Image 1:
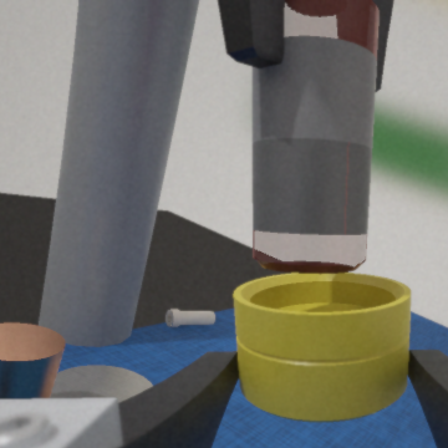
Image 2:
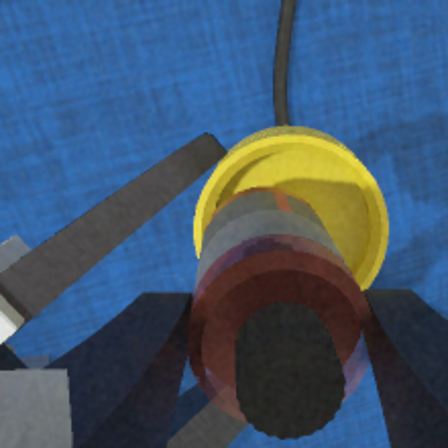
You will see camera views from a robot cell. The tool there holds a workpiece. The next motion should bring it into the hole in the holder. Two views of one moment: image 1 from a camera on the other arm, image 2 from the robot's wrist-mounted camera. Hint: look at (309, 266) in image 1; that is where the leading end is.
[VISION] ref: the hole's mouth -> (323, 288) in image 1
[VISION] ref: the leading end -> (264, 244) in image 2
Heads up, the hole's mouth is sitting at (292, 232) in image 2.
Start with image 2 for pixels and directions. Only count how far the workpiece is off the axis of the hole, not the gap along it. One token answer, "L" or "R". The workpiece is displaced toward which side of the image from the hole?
L

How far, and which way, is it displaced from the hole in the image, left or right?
5.9 mm left

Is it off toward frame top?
No

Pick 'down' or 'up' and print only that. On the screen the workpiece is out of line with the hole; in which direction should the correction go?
up

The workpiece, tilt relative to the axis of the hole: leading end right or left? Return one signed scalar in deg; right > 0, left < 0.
-4

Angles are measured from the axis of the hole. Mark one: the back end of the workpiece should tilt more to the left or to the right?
left
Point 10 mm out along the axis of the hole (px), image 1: (322, 247)
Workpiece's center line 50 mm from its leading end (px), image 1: (315, 17)
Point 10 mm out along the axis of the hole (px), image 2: (293, 244)
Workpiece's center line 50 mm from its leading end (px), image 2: (282, 339)
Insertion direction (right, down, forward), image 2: [-0.07, -0.20, 0.98]
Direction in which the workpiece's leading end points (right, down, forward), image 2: [-0.14, -0.20, 0.97]
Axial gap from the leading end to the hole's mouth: 0.0064 m
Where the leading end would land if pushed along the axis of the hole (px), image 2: (264, 237)
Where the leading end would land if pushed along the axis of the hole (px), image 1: (310, 294)

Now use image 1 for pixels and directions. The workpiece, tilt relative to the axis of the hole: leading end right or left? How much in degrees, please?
Left, 2°

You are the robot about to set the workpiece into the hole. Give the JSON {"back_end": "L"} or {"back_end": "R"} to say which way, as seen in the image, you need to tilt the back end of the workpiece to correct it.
{"back_end": "L"}
